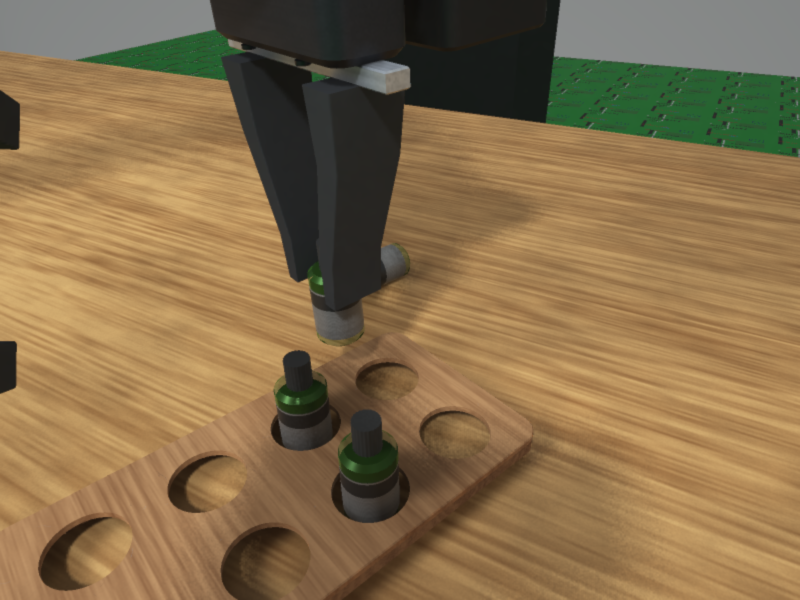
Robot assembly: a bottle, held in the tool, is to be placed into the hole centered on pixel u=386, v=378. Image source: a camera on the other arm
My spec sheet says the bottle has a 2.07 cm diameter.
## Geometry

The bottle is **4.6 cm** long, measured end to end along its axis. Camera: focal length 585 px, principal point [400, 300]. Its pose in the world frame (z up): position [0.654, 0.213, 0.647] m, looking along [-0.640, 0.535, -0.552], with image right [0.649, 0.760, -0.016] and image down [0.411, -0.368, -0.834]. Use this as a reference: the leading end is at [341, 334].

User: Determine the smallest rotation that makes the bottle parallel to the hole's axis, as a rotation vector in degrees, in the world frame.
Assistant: [-2, 0, 0]
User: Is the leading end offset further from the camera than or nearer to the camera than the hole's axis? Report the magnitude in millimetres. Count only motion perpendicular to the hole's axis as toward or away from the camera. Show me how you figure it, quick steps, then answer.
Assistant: Leading end at [341, 334], hole at [386, 378]
Gap along the axis ≈ 21.7 mm
Pushed straight in, it lands at [344, 372]
Its miss has a component of 8.6 px further from the camera
Scale that way ≈ 1.45 px/mm
Offset = 8.6 / 1.45 = 5.9 mm
Answer: Further, 5.9 mm
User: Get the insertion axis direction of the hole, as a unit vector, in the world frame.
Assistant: [0.00, 0.00, -1.00]
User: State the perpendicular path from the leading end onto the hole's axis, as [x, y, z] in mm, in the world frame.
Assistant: [15.7, 11.9, 0.0]
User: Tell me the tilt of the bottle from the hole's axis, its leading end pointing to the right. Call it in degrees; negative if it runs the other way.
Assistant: 2
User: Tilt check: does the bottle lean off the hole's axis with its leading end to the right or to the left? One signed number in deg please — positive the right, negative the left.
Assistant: 2
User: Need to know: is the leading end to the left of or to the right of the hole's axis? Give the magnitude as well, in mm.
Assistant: Left, 18.8 mm
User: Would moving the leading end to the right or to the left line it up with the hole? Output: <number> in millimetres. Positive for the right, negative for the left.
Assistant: 18.8
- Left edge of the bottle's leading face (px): [322, 335]
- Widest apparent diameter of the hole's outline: 64 px
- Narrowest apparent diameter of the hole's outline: 42 px
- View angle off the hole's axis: 49°
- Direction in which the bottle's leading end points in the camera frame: [0.05, 0.82, 0.57]
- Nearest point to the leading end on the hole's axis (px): [385, 339]
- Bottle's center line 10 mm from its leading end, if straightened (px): [339, 315]
